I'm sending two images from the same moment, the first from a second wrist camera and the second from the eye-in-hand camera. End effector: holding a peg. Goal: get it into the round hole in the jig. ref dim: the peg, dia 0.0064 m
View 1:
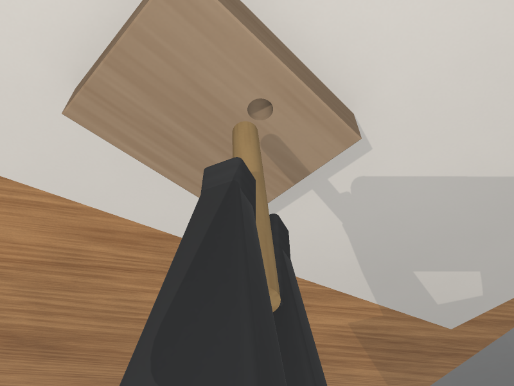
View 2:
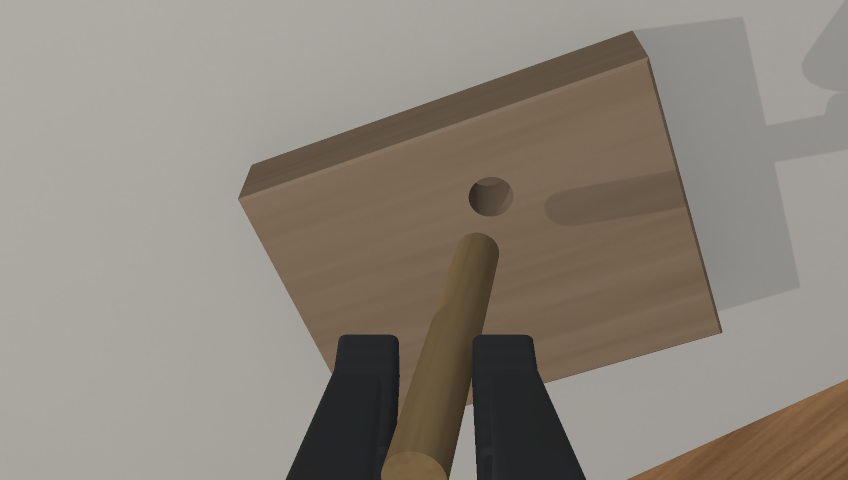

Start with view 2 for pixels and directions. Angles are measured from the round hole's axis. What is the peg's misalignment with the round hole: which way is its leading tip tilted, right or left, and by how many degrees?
Right, 8 degrees
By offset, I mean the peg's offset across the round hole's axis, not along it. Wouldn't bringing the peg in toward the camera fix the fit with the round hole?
Yes
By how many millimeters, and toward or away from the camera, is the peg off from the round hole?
3.0 mm away from the camera.
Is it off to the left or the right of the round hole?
left
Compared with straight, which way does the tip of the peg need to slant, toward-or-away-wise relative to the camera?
Toward the camera
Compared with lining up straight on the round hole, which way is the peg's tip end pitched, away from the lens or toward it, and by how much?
Away from the lens, 7°
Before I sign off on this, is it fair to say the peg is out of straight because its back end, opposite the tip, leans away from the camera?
No
